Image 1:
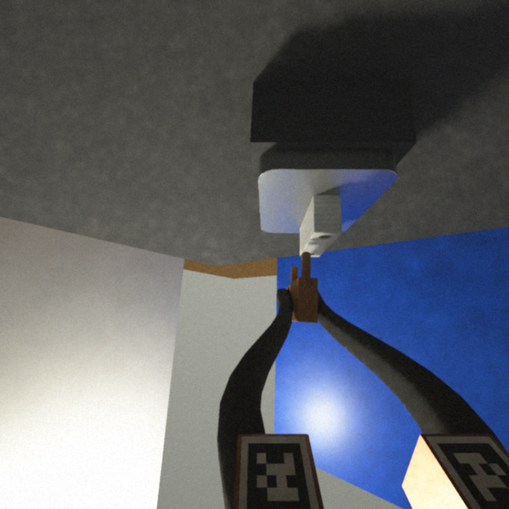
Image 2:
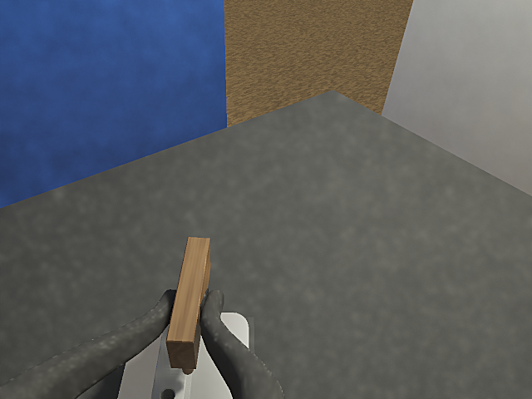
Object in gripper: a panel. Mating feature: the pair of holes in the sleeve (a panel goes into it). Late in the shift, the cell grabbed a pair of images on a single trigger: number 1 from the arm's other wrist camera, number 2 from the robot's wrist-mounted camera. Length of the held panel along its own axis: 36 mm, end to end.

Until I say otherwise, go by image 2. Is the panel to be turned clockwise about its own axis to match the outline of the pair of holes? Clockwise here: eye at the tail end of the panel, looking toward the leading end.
No
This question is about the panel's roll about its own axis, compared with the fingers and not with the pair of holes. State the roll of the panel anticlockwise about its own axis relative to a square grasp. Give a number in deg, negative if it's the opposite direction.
0
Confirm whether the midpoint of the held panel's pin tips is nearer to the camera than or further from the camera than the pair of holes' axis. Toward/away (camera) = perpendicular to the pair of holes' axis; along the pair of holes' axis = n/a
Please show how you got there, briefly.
Image 2: leading end at [194, 329], pair of holes at [173, 353]
Image 1: leading end at [299, 260], pair of holes at [317, 247]
Let g be the gap along the axis, d the offset away from image 2's camera, and s the offset to the right in image 2
s ≈ 11.0 mm
In image 2 it looks 6.9 mm out along the axis: 0.47 g + 0.88 d - 0.05 s = 6.9
In image 1 it looks 7.9 mm out along the axis: 0.96 g + 0.27 d + 0.02 s = 7.9
Solving: g = 6.6 mm, d = 4.9 mm
=> Further
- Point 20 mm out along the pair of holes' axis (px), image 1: [318, 280]
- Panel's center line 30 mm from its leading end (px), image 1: [298, 309]
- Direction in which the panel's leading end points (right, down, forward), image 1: [0.07, -0.97, 0.25]
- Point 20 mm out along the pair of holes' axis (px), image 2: [168, 330]
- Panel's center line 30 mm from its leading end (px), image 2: [191, 292]
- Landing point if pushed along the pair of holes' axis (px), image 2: [195, 337]
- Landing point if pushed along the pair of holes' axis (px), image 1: [299, 250]
